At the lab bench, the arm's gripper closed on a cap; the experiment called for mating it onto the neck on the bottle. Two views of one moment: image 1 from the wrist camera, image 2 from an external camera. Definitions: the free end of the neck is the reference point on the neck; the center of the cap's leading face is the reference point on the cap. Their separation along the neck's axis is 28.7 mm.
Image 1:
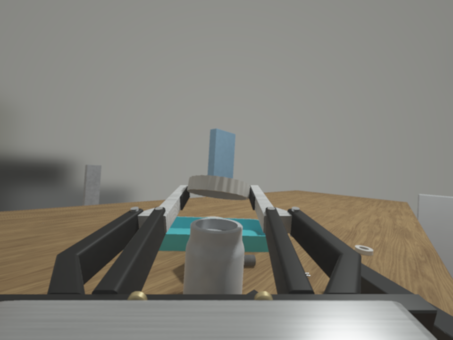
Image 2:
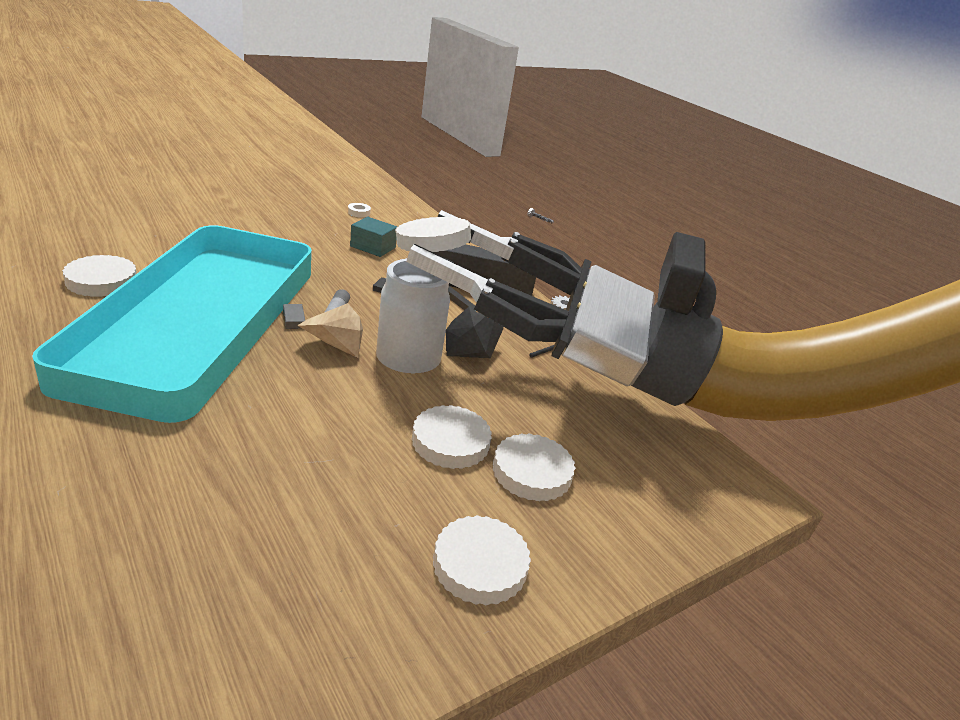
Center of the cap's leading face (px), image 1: [218, 195]
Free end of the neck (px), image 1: [216, 224]
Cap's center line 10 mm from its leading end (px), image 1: [219, 184]
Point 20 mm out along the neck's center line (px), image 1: [218, 203]
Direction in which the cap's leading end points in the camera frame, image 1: [-0.12, 0.96, -0.26]
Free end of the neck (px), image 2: [418, 271]
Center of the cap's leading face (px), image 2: [434, 241]
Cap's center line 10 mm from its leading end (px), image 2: [433, 228]
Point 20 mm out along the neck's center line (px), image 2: [421, 248]
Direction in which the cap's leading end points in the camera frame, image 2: [0.07, 0.90, 0.44]
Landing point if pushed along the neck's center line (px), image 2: [430, 274]
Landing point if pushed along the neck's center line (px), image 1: [216, 226]
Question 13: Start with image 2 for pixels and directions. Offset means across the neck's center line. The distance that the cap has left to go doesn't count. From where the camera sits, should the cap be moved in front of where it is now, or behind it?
behind
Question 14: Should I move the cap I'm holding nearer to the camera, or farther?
I should move it farther.
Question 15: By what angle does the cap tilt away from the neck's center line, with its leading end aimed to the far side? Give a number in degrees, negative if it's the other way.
-7.6
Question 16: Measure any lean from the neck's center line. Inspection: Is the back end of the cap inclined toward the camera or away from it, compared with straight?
The back end is inclined 7.6° away from the camera.
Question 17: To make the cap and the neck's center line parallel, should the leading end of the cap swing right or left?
Left
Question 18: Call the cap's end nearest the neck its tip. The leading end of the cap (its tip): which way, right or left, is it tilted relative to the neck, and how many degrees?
Right, 12.6°
